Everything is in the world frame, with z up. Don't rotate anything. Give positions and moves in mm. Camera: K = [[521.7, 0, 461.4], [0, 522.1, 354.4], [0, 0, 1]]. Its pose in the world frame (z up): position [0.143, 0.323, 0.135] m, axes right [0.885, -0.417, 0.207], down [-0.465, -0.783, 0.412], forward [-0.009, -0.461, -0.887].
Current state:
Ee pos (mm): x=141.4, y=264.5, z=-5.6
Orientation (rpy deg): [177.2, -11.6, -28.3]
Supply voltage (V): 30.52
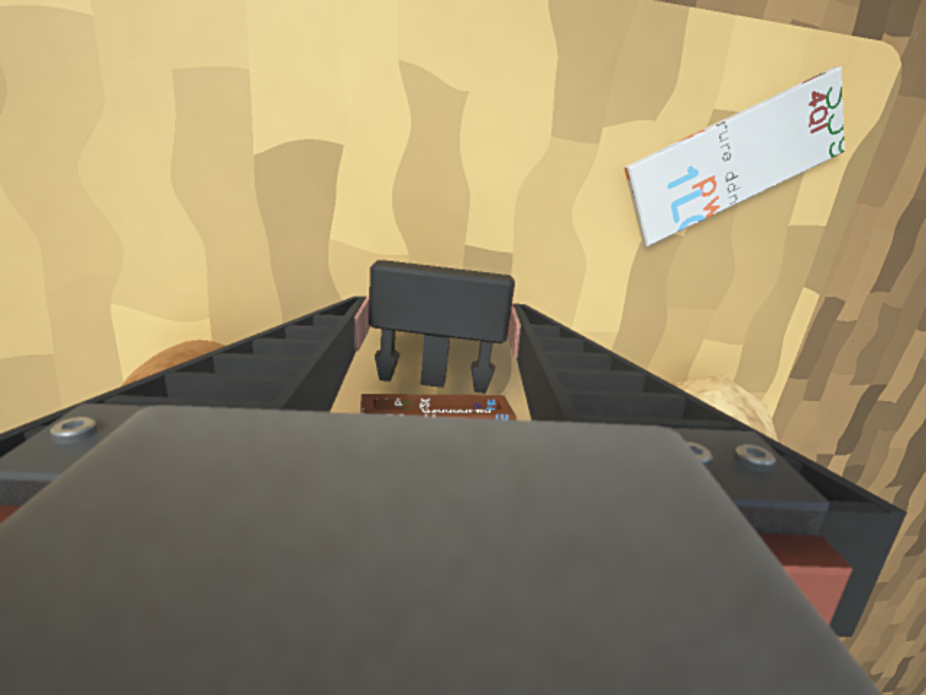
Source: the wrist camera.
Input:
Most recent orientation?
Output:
[177.2, -11.6, -28.3]

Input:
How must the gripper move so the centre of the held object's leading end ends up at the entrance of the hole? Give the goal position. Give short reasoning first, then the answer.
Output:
Now at x=141.4, y=264.5, z=-5.6
Move by x=-0.5, y=-0.6, z=11.7
x: 141.4 - 0.5 = 140.9
y: 264.5 - 0.6 = 263.9
z: -5.6 + 11.7 = 6.1
Answer: x=140.9, y=263.9, z=6.1

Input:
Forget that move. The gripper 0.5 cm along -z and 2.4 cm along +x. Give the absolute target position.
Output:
x=165.4, y=264.5, z=-10.6
